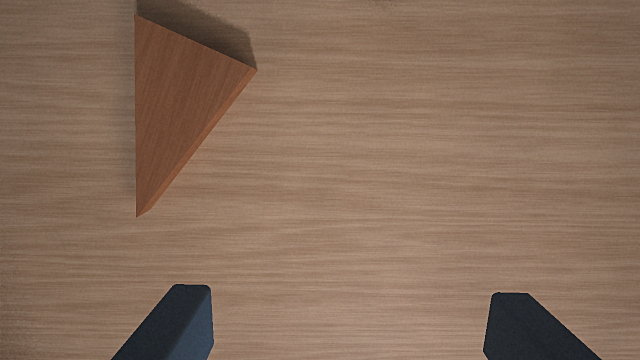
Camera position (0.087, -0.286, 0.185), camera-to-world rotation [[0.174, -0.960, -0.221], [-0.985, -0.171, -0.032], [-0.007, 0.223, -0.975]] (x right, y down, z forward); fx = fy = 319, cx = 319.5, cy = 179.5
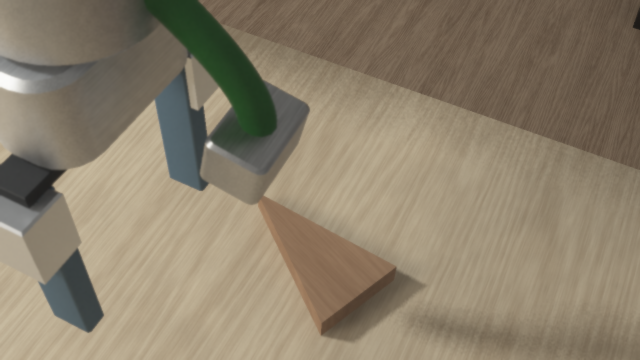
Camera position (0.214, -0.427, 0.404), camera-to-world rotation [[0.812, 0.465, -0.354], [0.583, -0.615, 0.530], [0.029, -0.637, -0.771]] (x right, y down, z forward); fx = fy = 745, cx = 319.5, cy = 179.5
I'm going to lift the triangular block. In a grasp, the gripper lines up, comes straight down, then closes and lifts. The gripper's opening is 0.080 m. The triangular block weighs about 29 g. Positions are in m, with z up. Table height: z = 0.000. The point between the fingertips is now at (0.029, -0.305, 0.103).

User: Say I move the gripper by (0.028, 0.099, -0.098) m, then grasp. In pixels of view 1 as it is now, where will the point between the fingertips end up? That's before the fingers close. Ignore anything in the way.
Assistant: (171, 135)

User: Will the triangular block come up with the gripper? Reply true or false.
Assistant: true
